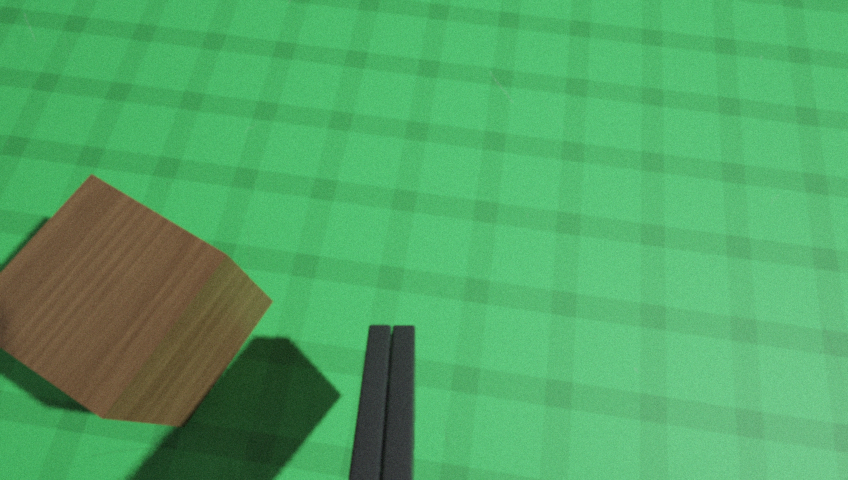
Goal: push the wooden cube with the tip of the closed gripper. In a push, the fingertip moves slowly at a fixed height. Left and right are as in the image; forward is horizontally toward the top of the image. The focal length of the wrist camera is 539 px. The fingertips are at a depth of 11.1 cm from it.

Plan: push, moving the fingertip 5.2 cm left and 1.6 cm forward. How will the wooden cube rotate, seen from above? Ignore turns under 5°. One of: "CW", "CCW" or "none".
CCW

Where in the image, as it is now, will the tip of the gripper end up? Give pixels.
[155, 288]
